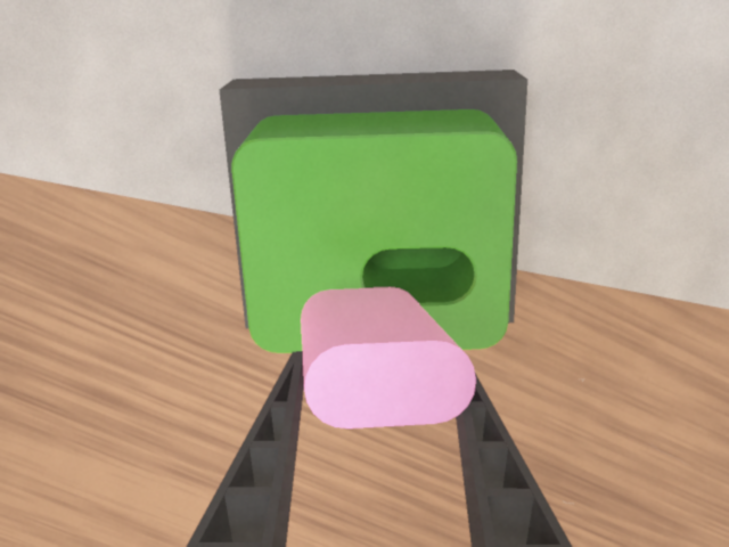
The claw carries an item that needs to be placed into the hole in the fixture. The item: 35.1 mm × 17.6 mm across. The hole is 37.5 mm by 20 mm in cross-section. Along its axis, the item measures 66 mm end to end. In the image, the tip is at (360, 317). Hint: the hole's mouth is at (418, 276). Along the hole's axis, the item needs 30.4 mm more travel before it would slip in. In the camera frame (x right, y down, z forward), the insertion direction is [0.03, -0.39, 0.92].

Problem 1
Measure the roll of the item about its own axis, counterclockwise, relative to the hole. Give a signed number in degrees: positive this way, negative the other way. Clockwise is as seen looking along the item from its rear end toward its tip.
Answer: -1.2

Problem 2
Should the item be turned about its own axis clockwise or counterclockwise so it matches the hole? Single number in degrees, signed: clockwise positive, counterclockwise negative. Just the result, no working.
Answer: -1.2
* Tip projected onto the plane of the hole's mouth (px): (362, 277)

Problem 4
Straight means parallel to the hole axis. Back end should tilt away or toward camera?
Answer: away

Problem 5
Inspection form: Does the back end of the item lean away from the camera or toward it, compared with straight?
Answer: The back end leans 14.3° toward the camera.
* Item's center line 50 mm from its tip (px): (381, 363)

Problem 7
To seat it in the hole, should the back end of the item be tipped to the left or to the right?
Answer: left

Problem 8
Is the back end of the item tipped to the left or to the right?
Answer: right

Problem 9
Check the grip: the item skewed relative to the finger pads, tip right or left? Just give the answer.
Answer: Left
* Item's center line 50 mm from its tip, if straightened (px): (355, 415)
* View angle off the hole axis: 23.5°
